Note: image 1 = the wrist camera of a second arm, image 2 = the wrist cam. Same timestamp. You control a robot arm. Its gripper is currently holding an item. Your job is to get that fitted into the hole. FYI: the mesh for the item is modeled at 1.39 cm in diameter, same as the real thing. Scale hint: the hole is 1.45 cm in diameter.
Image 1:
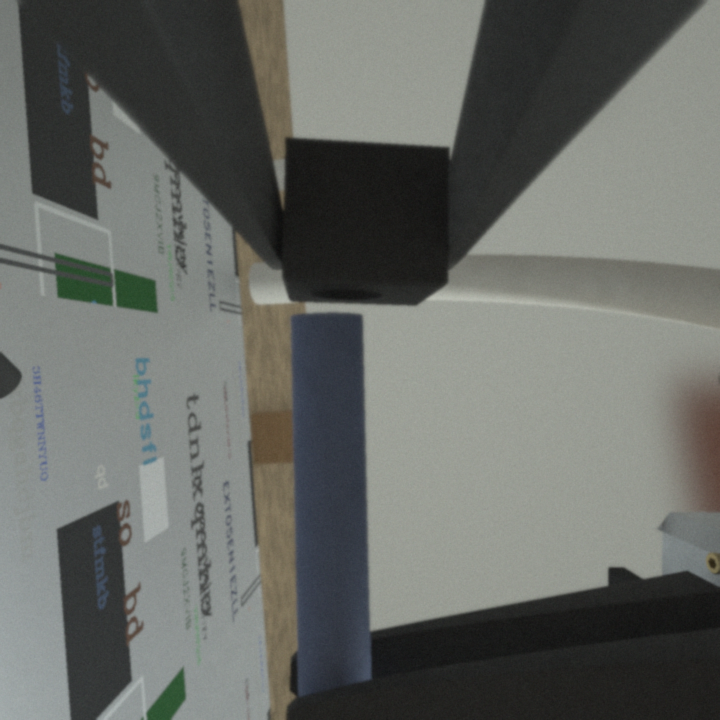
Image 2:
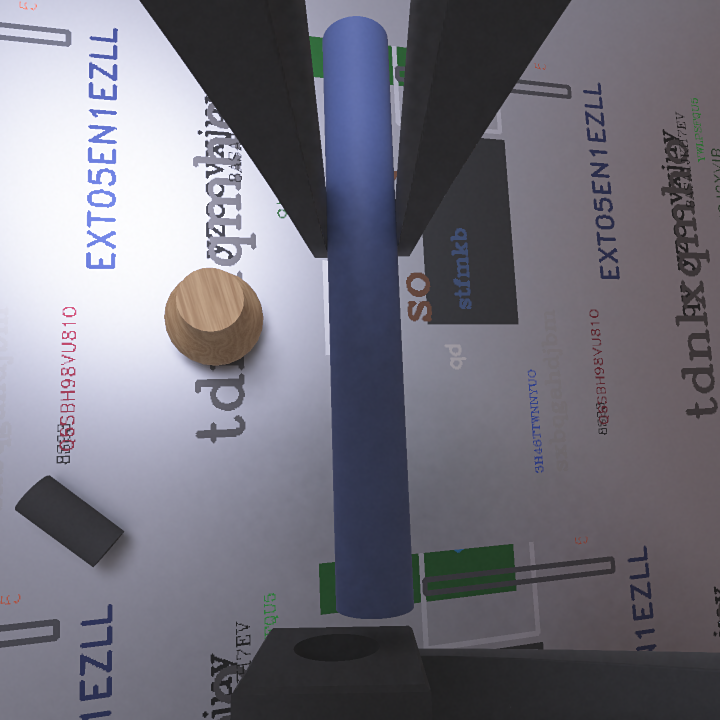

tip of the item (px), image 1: [327, 316]
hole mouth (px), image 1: [346, 295]
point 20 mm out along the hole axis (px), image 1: [344, 392]
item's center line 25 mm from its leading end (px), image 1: [329, 446]
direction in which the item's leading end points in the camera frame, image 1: [-0.02, -1.00, 0.01]
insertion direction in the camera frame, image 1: [0.02, -1.00, 0.03]
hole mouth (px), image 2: [336, 646]
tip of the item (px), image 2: [375, 606]
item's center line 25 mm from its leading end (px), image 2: [370, 464]
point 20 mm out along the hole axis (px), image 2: [335, 523]
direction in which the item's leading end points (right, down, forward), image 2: [0.03, 0.99, -0.16]
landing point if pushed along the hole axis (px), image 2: [375, 638]
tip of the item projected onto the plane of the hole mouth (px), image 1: [327, 289]
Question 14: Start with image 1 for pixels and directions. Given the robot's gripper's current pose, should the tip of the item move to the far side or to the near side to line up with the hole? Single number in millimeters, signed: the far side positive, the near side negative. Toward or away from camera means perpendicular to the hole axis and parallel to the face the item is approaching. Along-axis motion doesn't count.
6.8
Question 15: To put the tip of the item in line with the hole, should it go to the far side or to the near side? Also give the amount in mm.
6.8 mm to the far side
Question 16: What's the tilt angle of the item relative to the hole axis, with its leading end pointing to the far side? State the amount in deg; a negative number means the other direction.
-1
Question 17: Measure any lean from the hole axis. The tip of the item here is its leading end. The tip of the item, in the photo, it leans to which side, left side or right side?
left
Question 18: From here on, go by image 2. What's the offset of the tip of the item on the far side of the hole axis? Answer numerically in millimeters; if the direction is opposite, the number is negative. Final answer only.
4.0
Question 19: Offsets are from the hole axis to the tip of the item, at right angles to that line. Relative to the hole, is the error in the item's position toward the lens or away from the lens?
Away from the lens
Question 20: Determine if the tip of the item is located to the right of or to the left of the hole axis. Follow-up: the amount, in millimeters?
6.7 mm right
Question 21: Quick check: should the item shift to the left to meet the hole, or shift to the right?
It should shift to the left.
